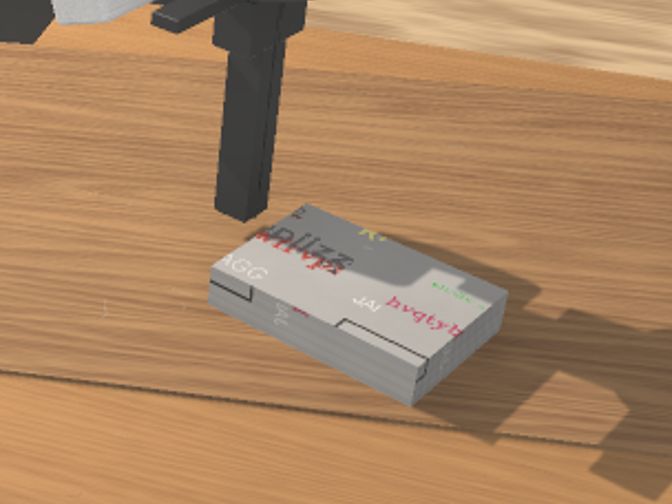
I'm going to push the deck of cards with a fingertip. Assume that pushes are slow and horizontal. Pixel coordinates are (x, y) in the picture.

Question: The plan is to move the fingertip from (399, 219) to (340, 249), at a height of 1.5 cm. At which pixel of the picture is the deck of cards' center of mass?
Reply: (354, 297)

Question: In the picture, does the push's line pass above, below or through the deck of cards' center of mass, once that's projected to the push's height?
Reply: Above it

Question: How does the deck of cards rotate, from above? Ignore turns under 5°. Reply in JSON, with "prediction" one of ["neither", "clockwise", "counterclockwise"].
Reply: {"prediction": "counterclockwise"}
